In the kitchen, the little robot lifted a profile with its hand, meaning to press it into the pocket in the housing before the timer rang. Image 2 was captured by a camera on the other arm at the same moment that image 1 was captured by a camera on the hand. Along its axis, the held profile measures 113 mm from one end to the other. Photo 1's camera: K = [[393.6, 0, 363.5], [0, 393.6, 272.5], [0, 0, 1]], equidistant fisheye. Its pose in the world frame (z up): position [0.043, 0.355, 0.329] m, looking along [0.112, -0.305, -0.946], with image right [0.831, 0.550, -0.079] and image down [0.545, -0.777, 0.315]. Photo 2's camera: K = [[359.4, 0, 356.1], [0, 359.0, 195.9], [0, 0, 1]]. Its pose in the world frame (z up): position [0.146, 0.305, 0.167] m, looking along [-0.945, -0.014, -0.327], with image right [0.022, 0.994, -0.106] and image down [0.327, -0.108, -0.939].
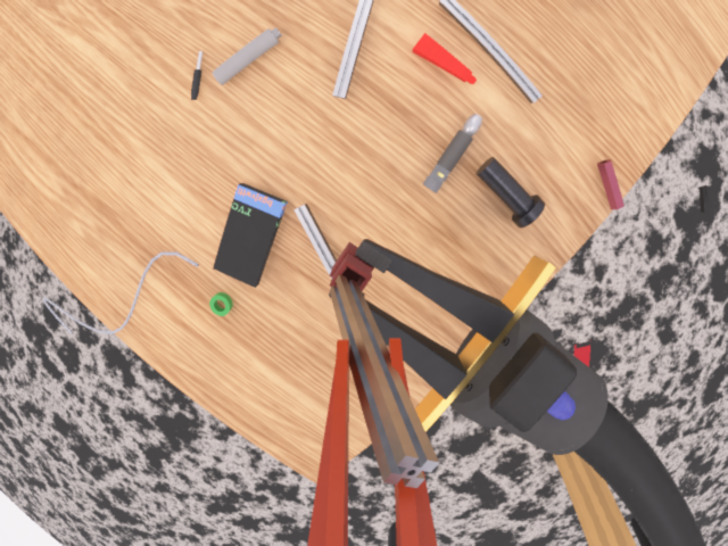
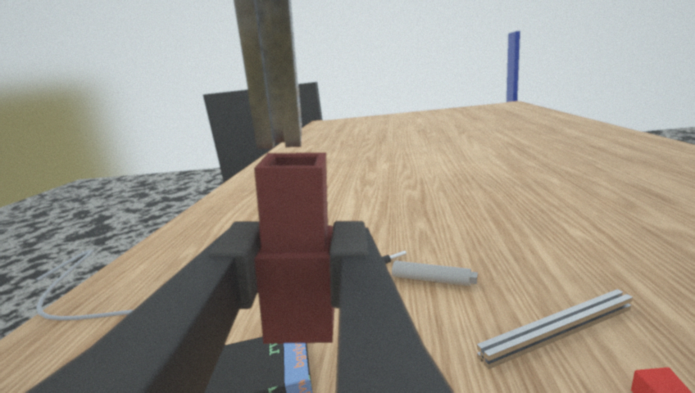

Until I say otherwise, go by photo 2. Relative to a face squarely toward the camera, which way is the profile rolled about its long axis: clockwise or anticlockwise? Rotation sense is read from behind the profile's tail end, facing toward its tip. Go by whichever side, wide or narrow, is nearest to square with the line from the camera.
clockwise
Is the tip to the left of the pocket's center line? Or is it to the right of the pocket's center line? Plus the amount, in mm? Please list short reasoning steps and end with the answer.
Tip at [280, 139], pocket at [293, 159]
Gap along the axis ≈ 4.6 mm
Pushed straight in, it lands at [282, 157]
Its miss has a component of 11.0 px to the left
Scale that way ≈ 4.21 px/mm
Offset = 11.0 / 4.21 = 2.6 mm
Answer: 2.6 mm left
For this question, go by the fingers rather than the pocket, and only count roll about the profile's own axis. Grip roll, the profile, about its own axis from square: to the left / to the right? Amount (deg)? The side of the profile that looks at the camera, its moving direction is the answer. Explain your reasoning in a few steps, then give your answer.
Across its tip, its midline runs from [259, 139] to [301, 138]
Square in the fingers, that would run from [261, 144] to [299, 134]
So it's rolled about 30° to the left
Answer: 30° left
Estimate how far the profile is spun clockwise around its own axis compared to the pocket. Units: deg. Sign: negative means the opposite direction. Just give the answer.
-5
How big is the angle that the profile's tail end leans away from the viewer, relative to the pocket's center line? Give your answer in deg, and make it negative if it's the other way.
-13
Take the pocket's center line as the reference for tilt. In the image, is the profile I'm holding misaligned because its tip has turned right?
Yes
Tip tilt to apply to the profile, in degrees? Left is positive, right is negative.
+2°
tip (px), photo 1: [343, 287]
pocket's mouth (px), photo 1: [350, 281]
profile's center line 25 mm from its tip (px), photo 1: [351, 310]
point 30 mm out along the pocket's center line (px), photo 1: [347, 300]
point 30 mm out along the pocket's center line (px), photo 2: [285, 21]
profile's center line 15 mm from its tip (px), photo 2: [273, 75]
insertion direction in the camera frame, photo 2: [0.00, 0.94, 0.34]
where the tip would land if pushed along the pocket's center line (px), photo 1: [344, 284]
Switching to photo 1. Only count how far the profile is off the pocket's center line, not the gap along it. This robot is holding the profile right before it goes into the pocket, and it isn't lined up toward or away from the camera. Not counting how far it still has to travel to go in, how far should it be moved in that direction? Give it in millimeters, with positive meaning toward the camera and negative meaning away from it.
+2.0 mm
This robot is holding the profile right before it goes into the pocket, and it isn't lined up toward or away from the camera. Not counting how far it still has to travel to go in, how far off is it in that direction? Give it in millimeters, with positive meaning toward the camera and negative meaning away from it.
-2.0 mm
